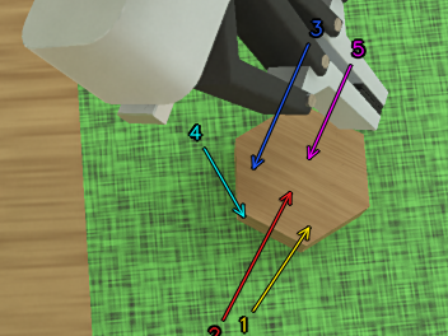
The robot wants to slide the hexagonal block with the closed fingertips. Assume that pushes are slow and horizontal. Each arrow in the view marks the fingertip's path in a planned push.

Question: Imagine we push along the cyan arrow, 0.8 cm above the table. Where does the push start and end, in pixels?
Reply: From (204, 148) to (243, 216)

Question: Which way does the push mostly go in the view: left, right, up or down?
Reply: down

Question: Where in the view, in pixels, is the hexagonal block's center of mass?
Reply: (299, 177)

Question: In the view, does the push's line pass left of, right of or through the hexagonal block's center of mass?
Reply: Left of it

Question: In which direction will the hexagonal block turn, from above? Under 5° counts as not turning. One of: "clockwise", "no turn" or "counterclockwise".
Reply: counterclockwise
